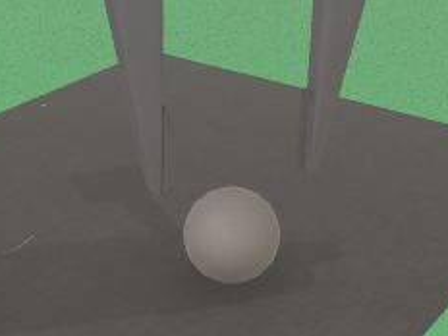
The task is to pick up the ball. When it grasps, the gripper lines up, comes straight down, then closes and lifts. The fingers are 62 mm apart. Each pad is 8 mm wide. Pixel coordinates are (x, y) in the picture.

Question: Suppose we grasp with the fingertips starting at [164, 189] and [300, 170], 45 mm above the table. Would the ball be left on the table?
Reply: Yes.
